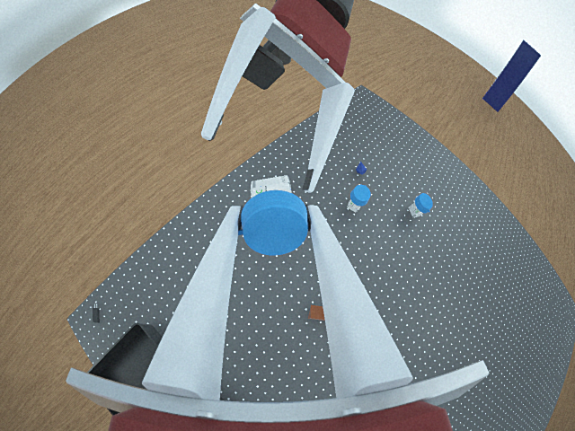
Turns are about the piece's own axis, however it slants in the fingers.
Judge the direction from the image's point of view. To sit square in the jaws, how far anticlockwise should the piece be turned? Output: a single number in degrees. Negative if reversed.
-8.9

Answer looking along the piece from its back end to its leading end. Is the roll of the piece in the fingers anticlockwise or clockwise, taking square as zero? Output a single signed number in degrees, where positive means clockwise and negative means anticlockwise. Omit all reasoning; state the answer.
-8.9
